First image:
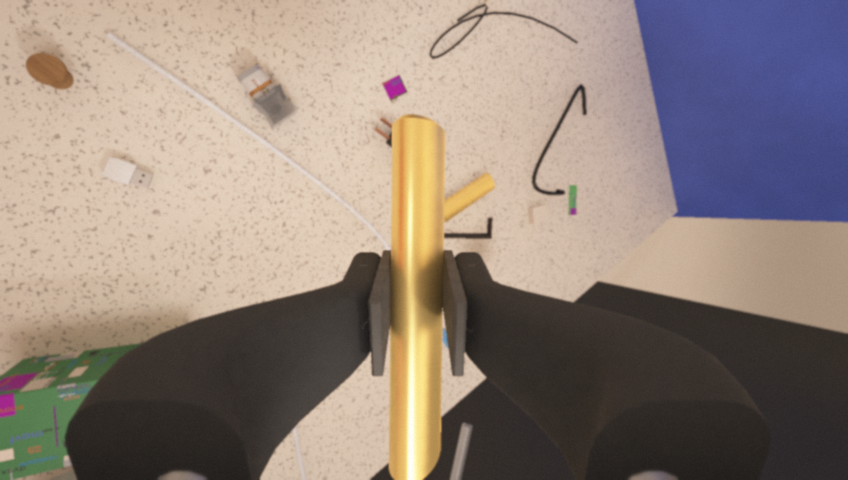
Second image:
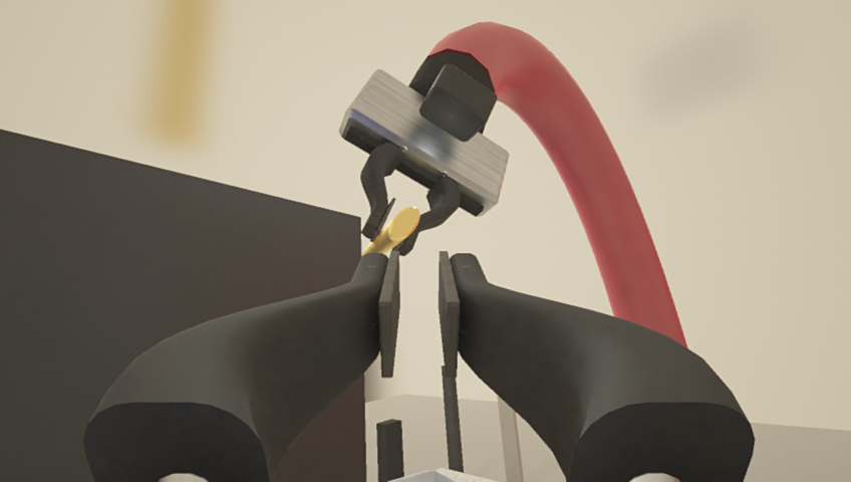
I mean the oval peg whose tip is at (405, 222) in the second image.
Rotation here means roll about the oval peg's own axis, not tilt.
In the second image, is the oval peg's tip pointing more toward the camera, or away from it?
Toward
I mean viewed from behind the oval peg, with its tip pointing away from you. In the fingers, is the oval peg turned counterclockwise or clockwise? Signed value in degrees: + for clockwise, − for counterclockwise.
-14
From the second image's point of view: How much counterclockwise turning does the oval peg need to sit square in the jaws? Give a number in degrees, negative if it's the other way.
+14
